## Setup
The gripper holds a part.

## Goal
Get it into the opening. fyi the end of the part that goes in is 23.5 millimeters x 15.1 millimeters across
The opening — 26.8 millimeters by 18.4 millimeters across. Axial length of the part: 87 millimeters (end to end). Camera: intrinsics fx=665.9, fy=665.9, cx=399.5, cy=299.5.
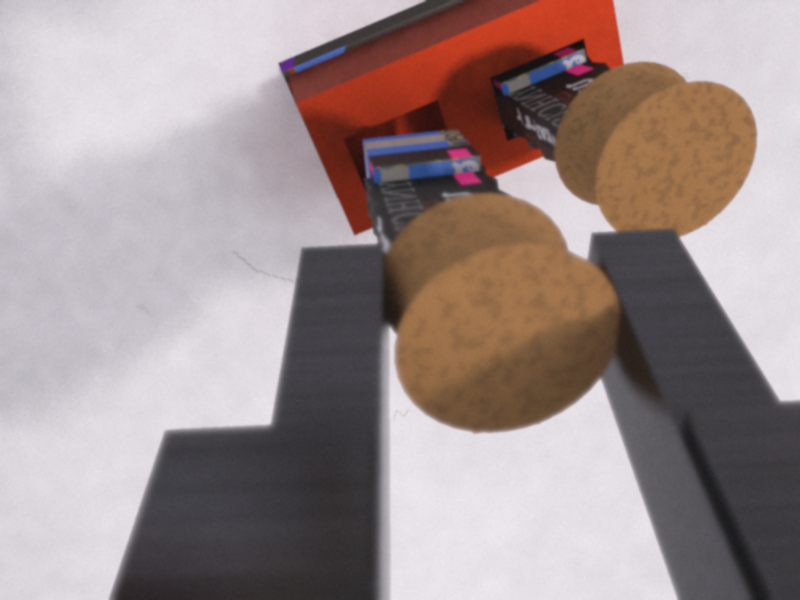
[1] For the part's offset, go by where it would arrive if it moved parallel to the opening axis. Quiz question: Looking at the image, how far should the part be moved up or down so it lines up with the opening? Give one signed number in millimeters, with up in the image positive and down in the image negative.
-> -1.1 mm

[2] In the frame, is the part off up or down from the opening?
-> up

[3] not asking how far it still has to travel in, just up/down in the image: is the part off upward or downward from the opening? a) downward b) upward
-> b

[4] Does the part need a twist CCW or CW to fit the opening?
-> It needs a 16° twist CCW.

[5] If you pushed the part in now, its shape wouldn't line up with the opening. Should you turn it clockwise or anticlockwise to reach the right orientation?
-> Turn it anticlockwise.

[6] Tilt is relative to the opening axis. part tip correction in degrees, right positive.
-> -3

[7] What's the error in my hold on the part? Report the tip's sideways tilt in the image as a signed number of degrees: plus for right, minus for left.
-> 3°
